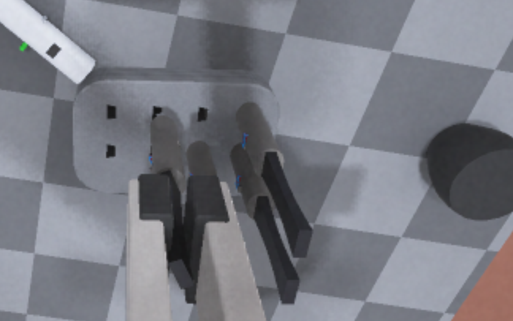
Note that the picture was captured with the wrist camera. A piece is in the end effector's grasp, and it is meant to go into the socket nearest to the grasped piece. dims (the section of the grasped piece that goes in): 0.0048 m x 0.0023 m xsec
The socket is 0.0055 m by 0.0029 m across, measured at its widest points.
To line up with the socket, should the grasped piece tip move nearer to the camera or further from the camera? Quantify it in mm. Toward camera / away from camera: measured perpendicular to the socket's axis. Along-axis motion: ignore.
nearer, 0.3 mm

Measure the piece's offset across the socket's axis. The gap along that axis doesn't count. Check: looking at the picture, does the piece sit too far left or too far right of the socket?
Too far right

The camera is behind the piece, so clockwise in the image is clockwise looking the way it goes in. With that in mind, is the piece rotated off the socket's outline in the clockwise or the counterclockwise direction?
It's rotated off in the counterclockwise direction.

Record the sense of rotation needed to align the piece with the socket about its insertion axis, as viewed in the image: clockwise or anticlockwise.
clockwise

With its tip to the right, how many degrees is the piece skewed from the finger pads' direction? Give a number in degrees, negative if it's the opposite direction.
0.0

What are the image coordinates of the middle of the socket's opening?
(157, 113)

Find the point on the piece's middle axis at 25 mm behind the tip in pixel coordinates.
(166, 154)

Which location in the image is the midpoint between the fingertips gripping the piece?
(174, 217)

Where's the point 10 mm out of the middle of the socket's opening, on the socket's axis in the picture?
(158, 126)

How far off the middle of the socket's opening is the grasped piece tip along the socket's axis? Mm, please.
3.7 mm

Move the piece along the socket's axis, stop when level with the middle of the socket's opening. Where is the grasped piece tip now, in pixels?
(161, 113)

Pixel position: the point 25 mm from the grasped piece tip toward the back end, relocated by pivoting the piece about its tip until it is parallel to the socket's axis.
(166, 154)
